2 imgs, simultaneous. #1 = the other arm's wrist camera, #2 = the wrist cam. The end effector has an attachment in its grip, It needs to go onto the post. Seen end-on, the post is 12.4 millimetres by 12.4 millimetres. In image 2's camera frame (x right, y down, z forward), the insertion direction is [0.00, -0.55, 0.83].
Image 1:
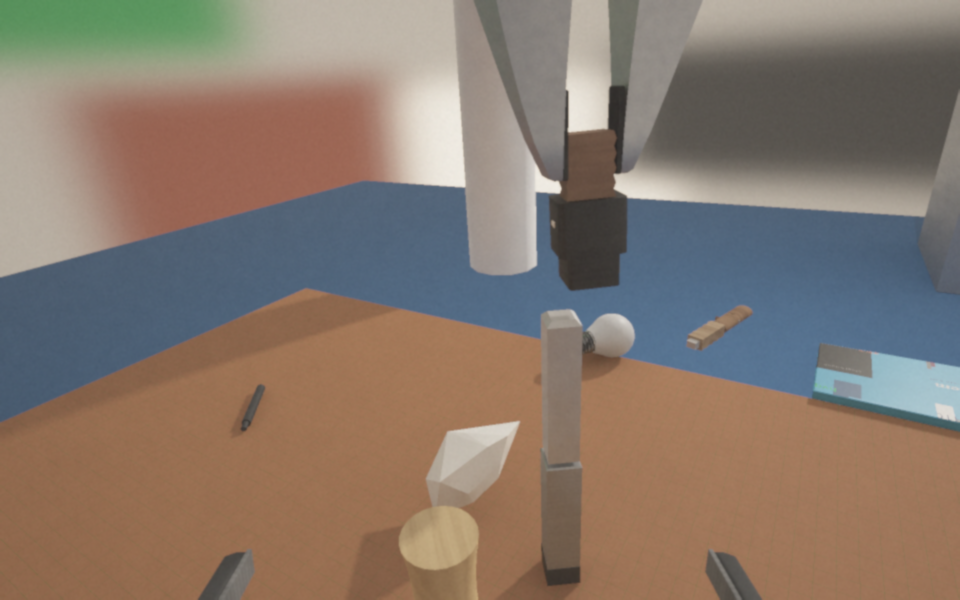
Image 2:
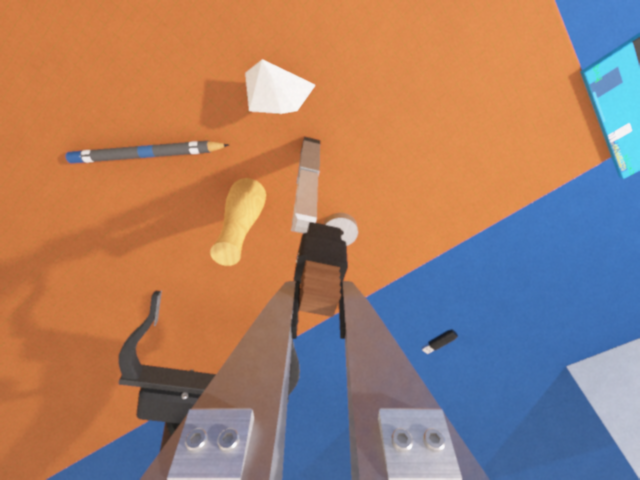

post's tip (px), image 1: (561, 315)
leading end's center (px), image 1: (588, 280)
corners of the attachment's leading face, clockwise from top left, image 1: (558, 275), (605, 270), (620, 285), (569, 291)
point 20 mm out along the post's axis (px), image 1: (561, 261)
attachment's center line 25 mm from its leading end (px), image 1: (587, 210)
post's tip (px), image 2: (303, 226)
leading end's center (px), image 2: (322, 237)
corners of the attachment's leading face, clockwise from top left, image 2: (309, 220), (341, 227), (333, 253), (302, 247)
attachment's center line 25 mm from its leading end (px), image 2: (320, 266)
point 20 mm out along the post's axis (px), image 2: (301, 247)
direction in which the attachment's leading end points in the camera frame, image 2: [0.02, -0.52, 0.85]
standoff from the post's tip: 11.3 mm
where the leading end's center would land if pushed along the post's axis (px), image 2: (322, 226)
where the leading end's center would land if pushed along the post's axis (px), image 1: (587, 309)
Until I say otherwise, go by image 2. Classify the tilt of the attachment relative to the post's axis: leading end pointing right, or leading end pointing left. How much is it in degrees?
1° right
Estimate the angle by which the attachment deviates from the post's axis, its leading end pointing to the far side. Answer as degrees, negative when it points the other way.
2
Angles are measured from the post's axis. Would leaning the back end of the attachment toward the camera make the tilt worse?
Yes
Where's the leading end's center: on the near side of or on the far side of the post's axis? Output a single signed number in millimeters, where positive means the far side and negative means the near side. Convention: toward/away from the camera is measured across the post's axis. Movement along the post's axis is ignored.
-0.7
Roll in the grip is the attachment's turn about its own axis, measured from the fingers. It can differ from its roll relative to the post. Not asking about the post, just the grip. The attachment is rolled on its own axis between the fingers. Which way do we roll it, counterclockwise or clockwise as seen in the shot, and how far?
Counterclockwise, 13°
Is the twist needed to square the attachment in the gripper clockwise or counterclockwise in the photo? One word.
counterclockwise
